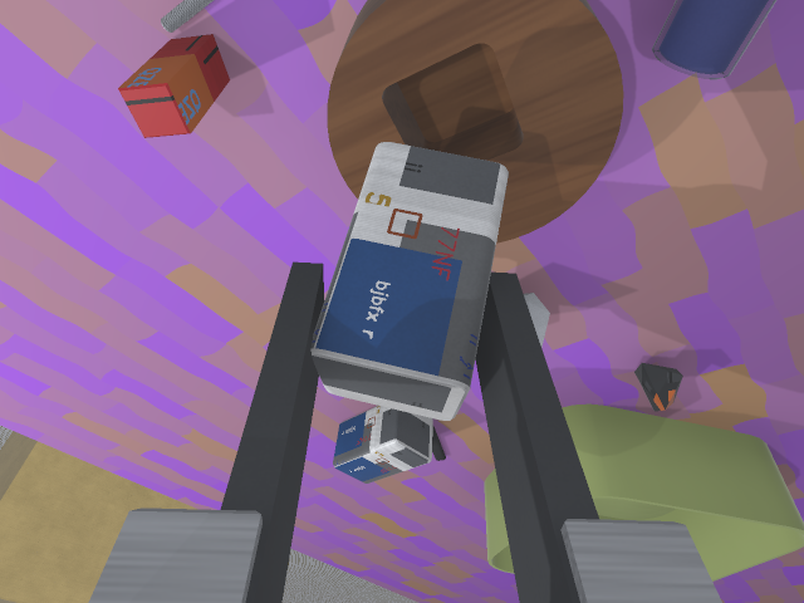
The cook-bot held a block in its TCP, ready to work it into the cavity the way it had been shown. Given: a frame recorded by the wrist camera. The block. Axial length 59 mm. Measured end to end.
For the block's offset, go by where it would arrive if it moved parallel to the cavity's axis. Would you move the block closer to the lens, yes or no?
Yes

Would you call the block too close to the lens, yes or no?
No

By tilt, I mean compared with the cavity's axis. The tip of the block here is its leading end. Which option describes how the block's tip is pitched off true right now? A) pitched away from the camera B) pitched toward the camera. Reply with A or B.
B

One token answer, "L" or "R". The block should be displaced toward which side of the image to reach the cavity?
R

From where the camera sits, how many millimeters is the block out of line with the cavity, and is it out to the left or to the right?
4.6 mm, to the left

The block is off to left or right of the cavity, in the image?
Left

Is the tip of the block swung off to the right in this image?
Yes.

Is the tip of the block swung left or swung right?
It's swung right.

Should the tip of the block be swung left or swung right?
It should be swung left.

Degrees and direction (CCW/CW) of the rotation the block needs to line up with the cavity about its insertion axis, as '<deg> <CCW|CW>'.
30 CCW

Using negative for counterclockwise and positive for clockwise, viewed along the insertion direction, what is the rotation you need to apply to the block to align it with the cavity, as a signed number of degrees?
-30°

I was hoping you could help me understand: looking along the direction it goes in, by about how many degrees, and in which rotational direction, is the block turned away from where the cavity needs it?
30° clockwise
